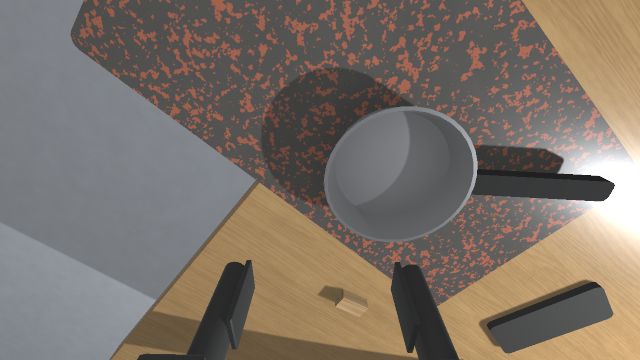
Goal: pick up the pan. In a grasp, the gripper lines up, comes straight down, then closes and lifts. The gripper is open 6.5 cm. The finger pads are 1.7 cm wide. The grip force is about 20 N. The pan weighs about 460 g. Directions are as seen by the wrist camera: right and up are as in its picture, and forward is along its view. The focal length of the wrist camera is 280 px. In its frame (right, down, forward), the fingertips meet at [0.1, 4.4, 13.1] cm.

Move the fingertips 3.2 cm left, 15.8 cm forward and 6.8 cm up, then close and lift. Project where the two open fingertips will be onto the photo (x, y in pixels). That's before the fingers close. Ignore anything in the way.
[259, 156] and [322, 157]

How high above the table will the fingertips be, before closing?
1.0 cm

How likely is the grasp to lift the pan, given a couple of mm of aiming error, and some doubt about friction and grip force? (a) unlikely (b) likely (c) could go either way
a
